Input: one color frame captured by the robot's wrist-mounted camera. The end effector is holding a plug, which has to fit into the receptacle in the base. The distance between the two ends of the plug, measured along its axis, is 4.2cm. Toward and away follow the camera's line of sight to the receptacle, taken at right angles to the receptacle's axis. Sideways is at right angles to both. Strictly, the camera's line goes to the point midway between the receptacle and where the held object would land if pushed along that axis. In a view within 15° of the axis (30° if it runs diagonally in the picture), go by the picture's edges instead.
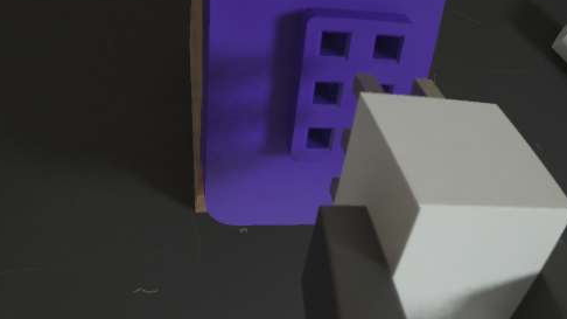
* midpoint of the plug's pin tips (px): (378, 137)
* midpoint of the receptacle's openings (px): (352, 96)
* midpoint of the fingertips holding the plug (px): (426, 245)
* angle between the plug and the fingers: 0°
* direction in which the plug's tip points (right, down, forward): [0.00, -0.70, 0.72]
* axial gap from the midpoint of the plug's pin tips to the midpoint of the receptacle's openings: 0.0172 m
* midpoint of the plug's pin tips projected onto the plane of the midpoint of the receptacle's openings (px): (355, 93)

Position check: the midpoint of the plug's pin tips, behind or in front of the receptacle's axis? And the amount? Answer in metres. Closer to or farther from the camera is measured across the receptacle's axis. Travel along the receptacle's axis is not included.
in front, 0.0001 m
